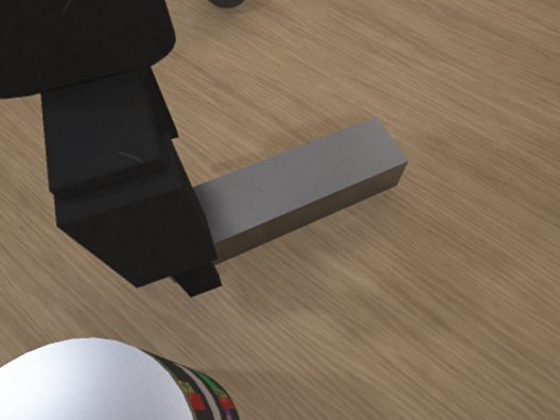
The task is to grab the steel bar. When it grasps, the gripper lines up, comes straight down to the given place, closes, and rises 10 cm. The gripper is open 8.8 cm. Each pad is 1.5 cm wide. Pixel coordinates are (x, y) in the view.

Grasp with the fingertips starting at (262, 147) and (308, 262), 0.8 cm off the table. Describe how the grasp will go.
It's held firmly, and lifts cleanly.
